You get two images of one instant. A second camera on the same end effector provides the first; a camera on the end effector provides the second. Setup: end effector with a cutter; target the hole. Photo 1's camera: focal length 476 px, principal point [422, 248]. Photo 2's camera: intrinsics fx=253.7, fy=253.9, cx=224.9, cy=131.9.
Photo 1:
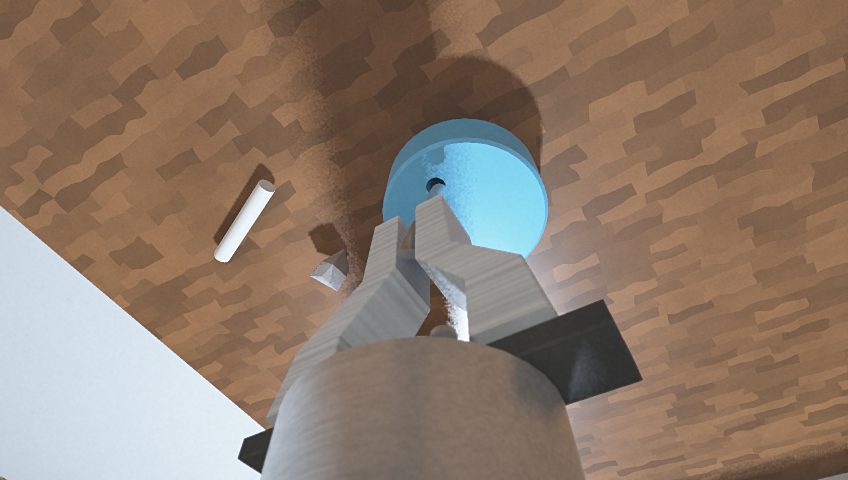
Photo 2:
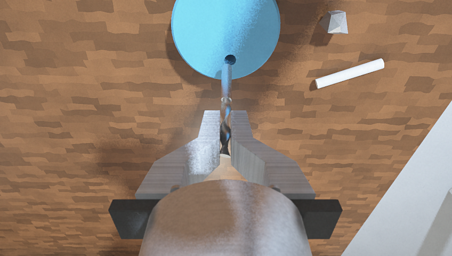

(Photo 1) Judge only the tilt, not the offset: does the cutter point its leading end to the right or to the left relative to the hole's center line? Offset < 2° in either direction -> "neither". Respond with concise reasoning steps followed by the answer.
Leading end at [439, 191]
50 mm back along its center line: [422, 226]
If it were straight, that would be at [438, 255]
The difference has a component of 16.1 px to the left
At about 2.89 px/mm, that's 16.1 / 2.89 = 5.6 mm
Its back end leans asin(5.6 / 50) = 6° that way, so its leading end points to the right
Answer: Right
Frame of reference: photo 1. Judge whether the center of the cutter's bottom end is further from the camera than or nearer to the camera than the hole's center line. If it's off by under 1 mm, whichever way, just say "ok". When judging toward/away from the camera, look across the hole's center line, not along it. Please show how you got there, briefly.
Photo 1: leading end at [439, 191], hole at [435, 186]
Photo 2: leading end at [226, 67], hole at [230, 60]
Let g be the gap along the axis, d the offset away from photo 1's camera, and s the offset to the right in photo 1
s ≈ 1.7 mm
In photo 1 it looks 2.2 mm out along the axis: 0.44 g + 0.9 d - 0.01 s = 2.2
In photo 2 it looks 4.9 mm out along the axis: 0.43 g - 0.75 d - 0.5 s = 4.9
Solving: g = 9.5 mm, d = -2.2 mm
Answer: Nearer
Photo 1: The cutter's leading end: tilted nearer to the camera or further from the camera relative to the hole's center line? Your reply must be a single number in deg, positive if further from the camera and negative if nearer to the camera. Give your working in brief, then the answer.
Leading end at [439, 191]
50 mm back along its center line: [422, 226]
If it were straight, that would be at [438, 255]
The difference has a component of 26.4 px nearer to the camera
At about 2.43 px/mm, that's 26.4 / 2.43 = 10.9 mm
Its back end leans asin(10.9 / 50) = 13° that way, so its leading end points further from the camera
Answer: 13
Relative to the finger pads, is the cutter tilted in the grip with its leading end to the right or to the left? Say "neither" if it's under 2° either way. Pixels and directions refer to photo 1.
neither
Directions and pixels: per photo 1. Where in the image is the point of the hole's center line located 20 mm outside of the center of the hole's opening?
[435, 207]
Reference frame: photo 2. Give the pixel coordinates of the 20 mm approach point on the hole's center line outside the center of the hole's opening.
[230, 72]
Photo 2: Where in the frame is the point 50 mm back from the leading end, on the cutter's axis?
[225, 119]
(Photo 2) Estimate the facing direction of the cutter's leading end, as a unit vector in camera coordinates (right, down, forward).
[0.02, -0.82, 0.57]
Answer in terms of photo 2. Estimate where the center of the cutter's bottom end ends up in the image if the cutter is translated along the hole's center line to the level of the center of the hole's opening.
[226, 61]
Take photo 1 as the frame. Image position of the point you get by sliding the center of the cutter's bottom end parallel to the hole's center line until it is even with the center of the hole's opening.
[439, 182]
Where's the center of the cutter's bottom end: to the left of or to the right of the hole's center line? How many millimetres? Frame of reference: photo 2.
Left, 2.6 mm
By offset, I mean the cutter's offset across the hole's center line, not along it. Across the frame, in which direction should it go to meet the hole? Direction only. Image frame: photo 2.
right
